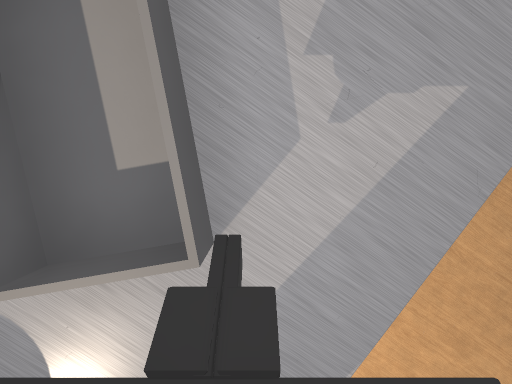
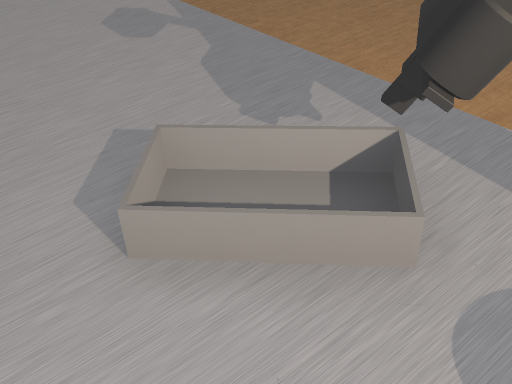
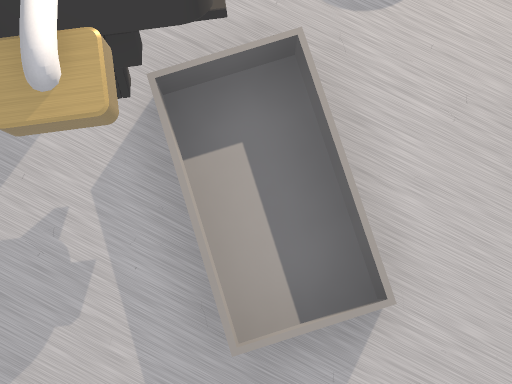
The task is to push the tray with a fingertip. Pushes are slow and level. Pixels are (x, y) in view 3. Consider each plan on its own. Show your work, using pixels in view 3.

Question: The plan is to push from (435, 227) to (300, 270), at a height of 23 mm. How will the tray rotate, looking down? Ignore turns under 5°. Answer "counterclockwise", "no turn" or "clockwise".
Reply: Center of mass: (267, 192)
Looking along the push, its line passes 51 mm left of the center of mass.
Pushing on the left turns it clockwise.
Answer: clockwise

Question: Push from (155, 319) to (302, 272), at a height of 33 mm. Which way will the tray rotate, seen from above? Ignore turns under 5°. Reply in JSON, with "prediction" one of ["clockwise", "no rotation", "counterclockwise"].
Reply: Center of mass: (267, 192)
Looking along the push, its line passes 53 mm right of the center of mass.
Pushing on the right turns it counterclockwise.
Answer: {"prediction": "counterclockwise"}

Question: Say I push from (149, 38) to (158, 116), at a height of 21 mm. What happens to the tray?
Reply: Center of mass: (267, 192)
Looking along the push, its line passes 59 mm right of the center of mass.
Pushing on the right turns it counterclockwise.
Answer: It slides, and turns counterclockwise by about 10° (seen from above).

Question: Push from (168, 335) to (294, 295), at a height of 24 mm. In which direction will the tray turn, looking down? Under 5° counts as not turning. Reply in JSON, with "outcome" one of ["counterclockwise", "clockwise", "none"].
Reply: Center of mass: (267, 192)
Looking along the push, its line passes 64 mm right of the center of mass.
Pushing on the right turns it counterclockwise.
Answer: {"outcome": "counterclockwise"}
